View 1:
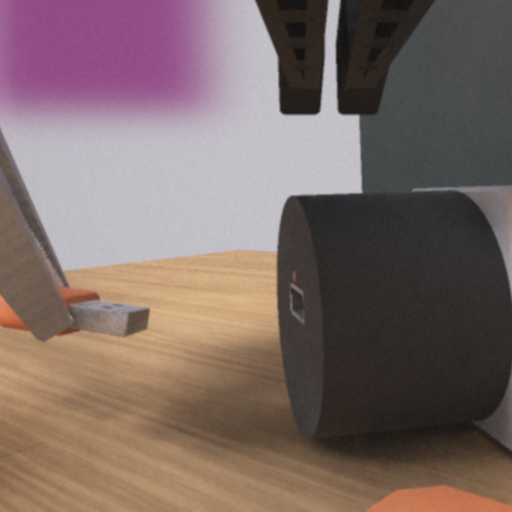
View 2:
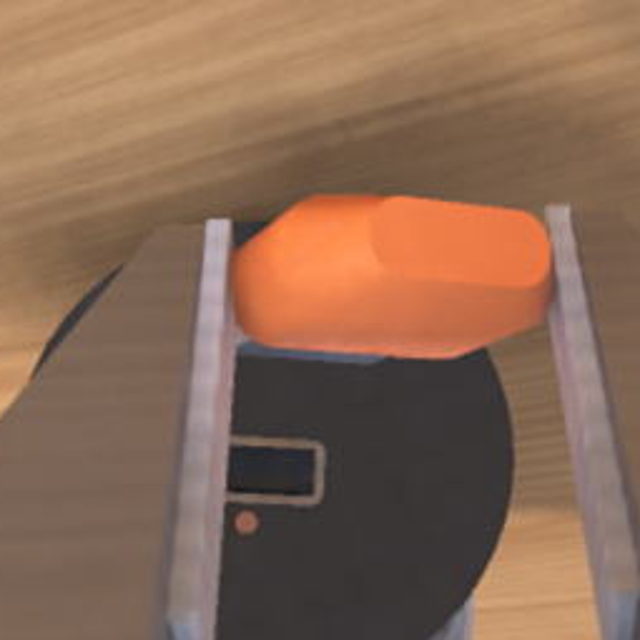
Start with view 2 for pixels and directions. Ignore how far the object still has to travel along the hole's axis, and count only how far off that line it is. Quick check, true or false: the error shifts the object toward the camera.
False
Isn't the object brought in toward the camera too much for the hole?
No
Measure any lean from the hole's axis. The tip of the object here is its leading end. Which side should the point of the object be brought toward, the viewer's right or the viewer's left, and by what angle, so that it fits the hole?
The viewer's right, 17.9°
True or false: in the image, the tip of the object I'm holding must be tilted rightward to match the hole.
True
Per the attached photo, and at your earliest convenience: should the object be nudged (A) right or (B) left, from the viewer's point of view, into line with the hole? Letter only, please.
B
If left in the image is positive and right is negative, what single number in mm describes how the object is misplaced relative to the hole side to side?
-3.9 mm
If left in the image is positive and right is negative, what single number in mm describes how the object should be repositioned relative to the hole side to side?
+3.9 mm
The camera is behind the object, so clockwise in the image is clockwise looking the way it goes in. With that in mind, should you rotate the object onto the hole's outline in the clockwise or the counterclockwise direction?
Rotate it in the clockwise direction.
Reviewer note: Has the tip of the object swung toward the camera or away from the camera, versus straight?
The tip has swung 10.0° away from the camera.
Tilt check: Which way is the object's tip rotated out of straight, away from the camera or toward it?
The tip is rotated 10.0° away from the camera.
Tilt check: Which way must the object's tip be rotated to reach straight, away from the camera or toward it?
The tip must be rotated 10.0° toward the camera.
